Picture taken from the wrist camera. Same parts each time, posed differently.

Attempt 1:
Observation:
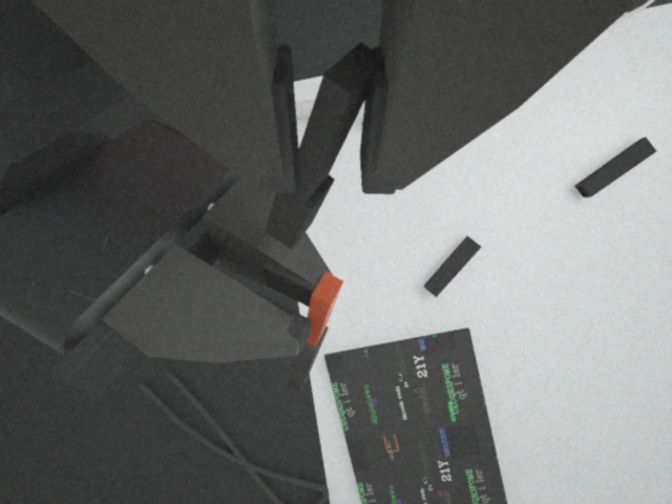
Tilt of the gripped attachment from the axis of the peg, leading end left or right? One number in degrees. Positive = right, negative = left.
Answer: -10

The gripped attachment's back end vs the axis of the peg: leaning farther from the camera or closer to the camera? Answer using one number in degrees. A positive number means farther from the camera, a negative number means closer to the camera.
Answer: -4

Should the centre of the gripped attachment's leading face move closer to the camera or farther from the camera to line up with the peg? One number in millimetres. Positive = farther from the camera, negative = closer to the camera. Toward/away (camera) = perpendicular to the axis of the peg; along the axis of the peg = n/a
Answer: -19.4

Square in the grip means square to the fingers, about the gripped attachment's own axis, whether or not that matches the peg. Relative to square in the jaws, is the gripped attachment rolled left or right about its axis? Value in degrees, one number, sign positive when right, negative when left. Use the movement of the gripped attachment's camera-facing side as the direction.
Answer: -30

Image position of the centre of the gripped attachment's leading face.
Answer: (289, 226)

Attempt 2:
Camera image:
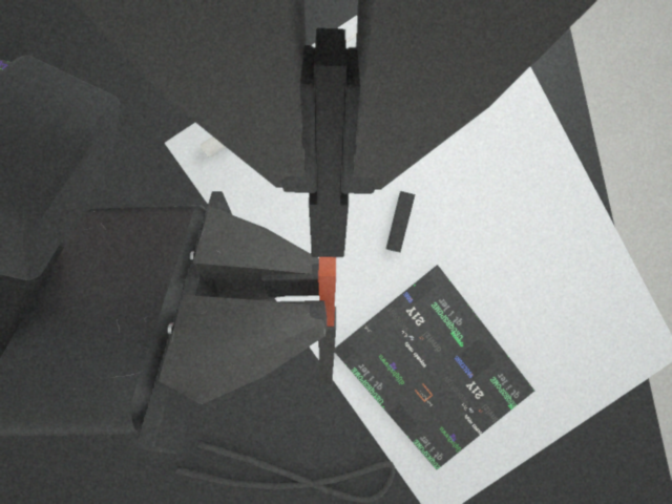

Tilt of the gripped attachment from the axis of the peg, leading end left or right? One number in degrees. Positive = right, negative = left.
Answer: 0

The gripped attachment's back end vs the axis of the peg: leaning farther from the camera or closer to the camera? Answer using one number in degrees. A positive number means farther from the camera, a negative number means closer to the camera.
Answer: 0

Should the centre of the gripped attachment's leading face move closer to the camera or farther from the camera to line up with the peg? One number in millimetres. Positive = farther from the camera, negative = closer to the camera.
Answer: 0.0

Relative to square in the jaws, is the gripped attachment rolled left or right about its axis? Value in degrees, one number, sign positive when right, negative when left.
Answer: 0

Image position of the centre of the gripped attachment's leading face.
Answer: (328, 240)

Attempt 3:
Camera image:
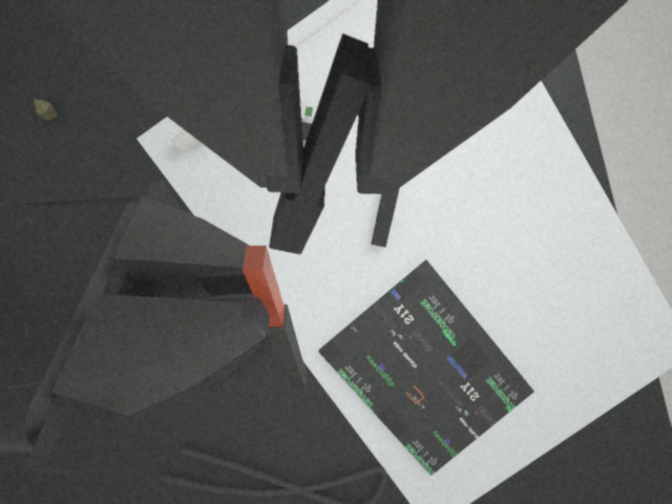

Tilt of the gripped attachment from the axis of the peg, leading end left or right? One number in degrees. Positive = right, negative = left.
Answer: -18

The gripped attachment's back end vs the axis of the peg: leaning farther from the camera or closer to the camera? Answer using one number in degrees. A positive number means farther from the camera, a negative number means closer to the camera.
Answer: -8

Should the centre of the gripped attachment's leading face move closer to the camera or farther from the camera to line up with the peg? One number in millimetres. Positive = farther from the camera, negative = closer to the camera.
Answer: -3.8

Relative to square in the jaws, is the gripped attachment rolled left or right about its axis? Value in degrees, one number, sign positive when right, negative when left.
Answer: -1

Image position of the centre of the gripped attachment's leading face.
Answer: (287, 234)
